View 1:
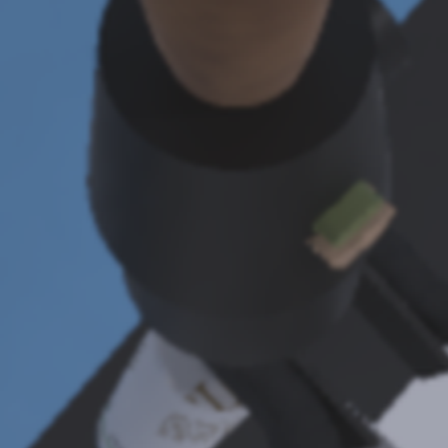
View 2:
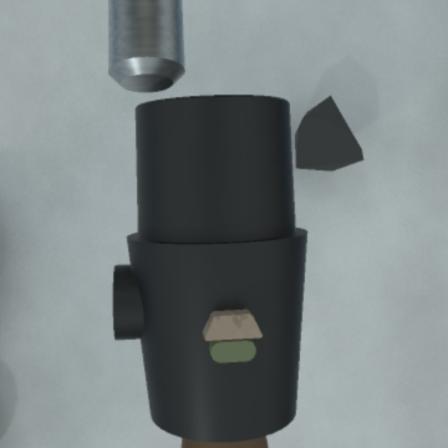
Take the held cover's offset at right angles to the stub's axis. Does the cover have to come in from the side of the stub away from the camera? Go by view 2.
Yes
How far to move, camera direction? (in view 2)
3 mm toward the camera.
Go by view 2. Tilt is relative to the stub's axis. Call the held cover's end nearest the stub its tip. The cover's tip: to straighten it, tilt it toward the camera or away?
Away, by 12.2°.
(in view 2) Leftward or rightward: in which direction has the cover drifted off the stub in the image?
Rightward
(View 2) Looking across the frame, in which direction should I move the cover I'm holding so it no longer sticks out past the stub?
To the left.
